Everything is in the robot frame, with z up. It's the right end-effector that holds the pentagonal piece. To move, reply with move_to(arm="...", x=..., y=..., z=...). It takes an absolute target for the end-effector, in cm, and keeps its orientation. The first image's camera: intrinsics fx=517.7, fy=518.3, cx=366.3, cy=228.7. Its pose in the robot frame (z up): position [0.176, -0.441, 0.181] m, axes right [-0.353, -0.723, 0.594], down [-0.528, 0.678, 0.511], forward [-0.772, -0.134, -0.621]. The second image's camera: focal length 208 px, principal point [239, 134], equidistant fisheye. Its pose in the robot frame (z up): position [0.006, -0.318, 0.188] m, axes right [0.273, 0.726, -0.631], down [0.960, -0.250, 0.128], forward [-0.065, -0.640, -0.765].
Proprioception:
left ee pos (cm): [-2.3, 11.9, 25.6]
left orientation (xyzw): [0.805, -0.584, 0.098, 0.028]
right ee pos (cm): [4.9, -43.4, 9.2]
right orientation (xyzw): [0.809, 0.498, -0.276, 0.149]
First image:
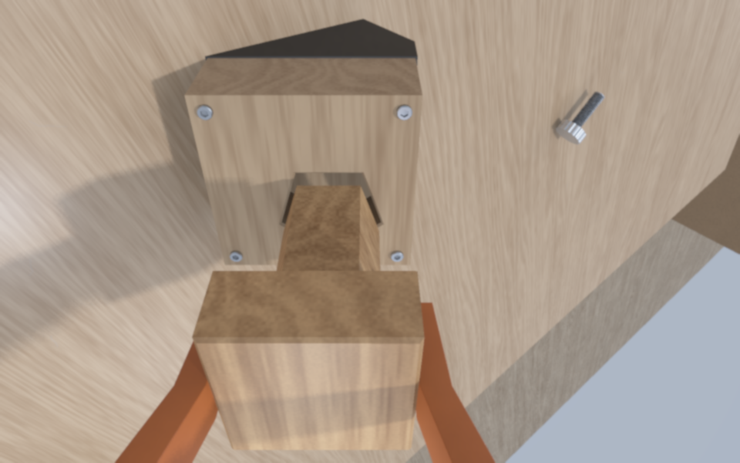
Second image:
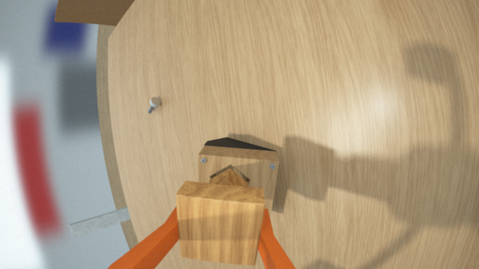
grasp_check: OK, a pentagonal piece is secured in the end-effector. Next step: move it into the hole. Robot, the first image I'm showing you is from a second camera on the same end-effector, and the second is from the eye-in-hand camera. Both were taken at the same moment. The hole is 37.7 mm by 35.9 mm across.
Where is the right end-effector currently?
[4.9, -43.4, 9.2]
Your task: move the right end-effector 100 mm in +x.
move_to(arm="right", x=14.9, y=-43.4, z=9.2)
